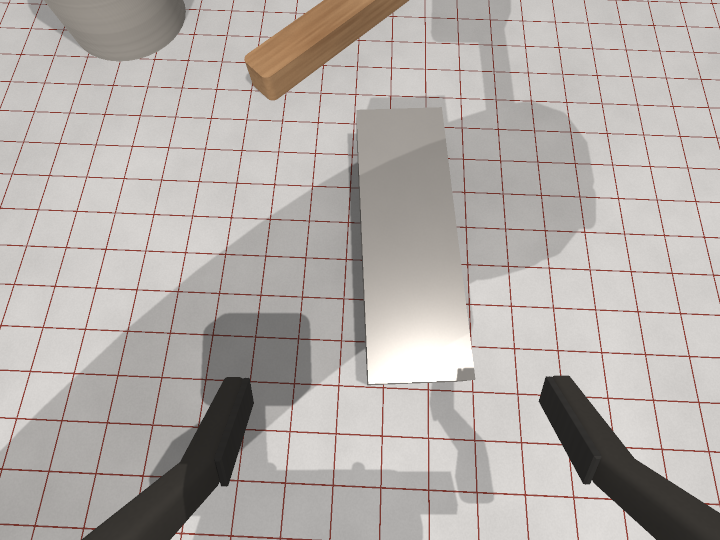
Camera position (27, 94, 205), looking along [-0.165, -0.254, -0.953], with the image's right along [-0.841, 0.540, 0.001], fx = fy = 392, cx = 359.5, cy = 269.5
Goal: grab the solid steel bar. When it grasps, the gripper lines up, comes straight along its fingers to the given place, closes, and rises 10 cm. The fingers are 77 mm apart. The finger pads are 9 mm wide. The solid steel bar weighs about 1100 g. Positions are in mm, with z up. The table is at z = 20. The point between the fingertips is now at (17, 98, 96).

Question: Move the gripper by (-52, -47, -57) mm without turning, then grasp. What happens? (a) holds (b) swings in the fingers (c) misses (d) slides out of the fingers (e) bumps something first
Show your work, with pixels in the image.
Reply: Open fingertips: (337, 235) and (505, 235)
Their height above the table: 19 mm
Way in: clear.
The fingers overlap it by 13 mm from their tips.
Width at the pads: 42 mm
Once gripped, the pads press on it head-on.
Weight: about 1100 g
Center of mass: (406, 240)
The pads can hold that.
Answer: a

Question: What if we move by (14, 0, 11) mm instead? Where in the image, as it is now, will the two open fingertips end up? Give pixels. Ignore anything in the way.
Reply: (187, 422) and (517, 420)

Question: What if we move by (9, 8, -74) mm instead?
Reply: (286, 419) and (462, 418)
